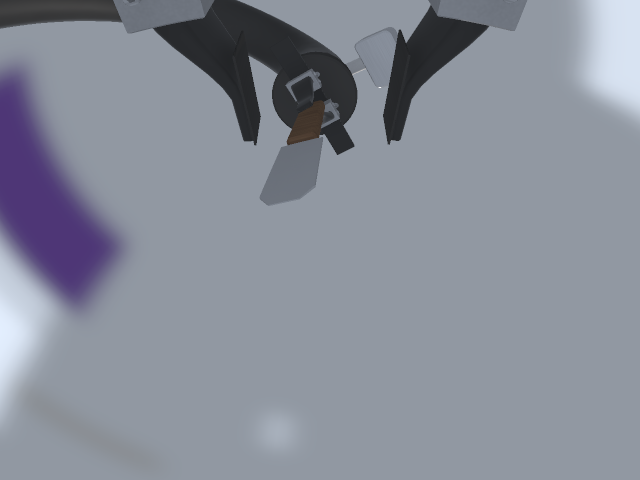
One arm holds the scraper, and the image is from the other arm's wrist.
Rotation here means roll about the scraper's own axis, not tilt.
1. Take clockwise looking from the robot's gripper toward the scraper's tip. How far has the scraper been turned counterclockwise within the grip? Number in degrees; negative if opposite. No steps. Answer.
+15

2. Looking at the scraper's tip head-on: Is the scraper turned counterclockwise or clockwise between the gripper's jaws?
Clockwise

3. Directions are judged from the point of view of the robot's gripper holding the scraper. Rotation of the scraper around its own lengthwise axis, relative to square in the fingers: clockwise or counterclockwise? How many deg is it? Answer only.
Counterclockwise, 15°

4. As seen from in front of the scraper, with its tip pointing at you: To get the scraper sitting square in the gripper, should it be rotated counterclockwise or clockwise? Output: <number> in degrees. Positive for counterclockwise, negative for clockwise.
+15
